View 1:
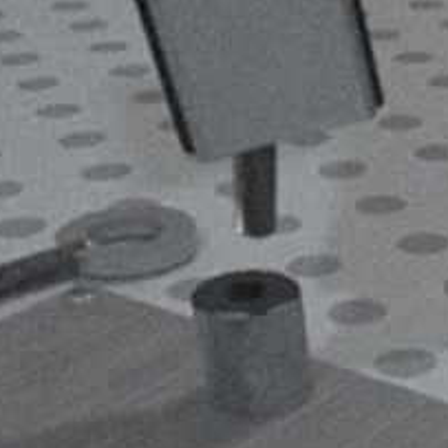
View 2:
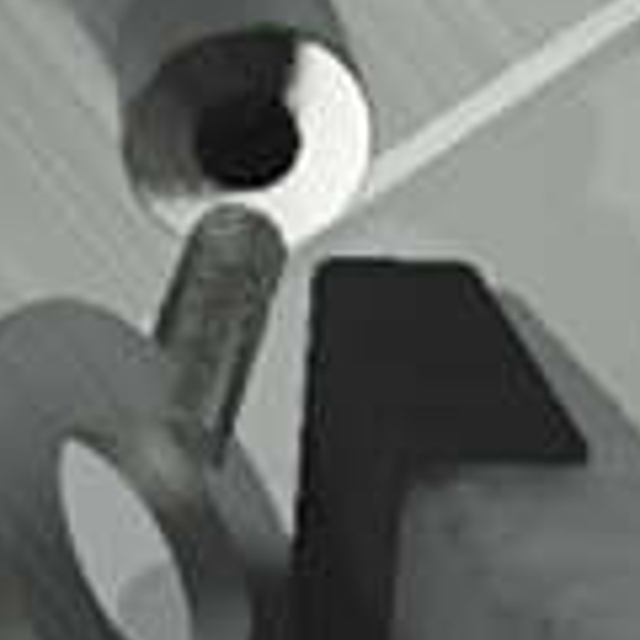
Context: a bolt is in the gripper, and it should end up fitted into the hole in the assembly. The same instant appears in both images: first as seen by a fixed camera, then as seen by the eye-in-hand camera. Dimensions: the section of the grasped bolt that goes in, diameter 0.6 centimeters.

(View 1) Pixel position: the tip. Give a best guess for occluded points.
(255, 228)

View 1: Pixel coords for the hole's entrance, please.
(245, 291)

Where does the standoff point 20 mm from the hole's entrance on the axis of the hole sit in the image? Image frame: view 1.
(225, 156)

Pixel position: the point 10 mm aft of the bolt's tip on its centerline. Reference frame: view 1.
(255, 166)

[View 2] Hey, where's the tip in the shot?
(239, 243)

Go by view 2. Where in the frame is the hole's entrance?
(247, 142)

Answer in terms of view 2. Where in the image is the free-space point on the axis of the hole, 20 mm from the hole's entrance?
(276, 282)

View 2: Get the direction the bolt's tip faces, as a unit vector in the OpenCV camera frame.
[0.26, -0.46, 0.85]

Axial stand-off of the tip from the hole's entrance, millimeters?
9.7 mm

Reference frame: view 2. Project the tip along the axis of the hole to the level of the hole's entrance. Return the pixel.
(227, 179)

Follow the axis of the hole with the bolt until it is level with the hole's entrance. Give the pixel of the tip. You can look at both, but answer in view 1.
(264, 291)

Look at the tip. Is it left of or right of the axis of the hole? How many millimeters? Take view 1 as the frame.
right, 2.6 mm

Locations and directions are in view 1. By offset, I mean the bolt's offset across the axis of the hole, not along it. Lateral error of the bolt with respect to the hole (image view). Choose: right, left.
Right

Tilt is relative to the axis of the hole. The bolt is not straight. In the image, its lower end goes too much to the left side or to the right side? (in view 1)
left

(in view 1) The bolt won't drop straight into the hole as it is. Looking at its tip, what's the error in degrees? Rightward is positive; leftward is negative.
-6°

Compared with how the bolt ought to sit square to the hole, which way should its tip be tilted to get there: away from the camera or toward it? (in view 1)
Toward it

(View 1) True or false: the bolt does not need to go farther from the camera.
False

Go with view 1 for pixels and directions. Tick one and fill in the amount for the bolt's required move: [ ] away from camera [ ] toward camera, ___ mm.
Away from camera, 0.9 mm
